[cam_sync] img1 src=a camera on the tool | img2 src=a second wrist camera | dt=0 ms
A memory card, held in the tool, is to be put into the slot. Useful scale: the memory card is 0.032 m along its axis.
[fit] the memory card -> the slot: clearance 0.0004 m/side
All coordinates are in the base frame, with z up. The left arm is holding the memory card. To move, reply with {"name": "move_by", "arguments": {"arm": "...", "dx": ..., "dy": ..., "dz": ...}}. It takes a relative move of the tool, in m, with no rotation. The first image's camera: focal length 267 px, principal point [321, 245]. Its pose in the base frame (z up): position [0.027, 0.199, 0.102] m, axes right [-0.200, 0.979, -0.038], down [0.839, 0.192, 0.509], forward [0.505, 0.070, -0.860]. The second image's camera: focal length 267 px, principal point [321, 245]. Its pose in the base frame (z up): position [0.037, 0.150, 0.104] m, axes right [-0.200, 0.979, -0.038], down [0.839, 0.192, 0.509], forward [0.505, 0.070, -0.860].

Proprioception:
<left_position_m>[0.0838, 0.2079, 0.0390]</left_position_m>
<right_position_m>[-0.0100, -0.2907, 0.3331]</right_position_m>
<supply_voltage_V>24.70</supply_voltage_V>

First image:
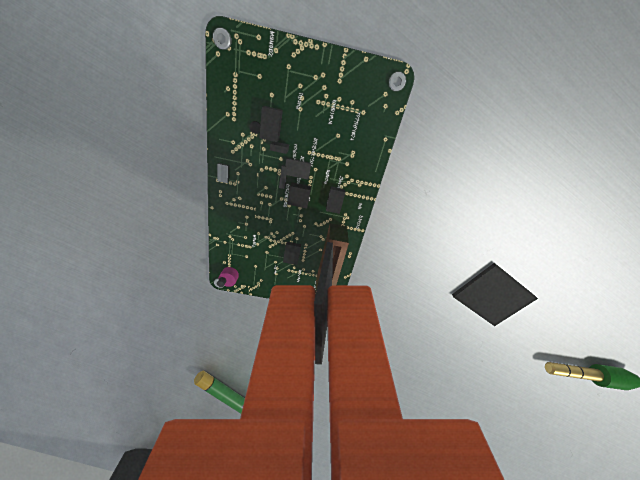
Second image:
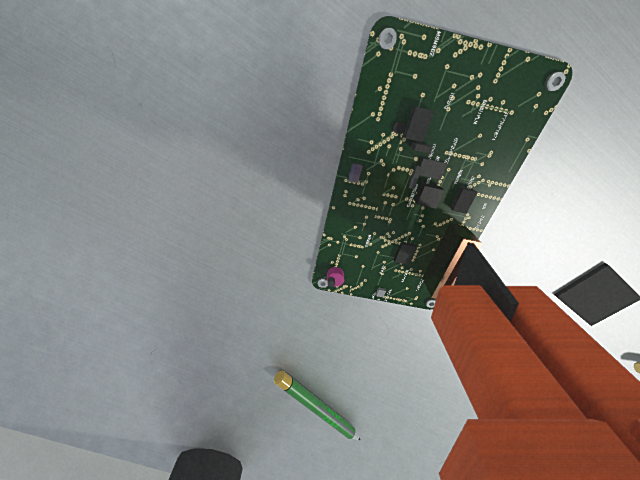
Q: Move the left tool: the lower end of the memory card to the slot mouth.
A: {"name": "move_by", "arguments": {"arm": "left", "dx": 0.0041, "dy": 0.0012, "dz": -0.0043}}
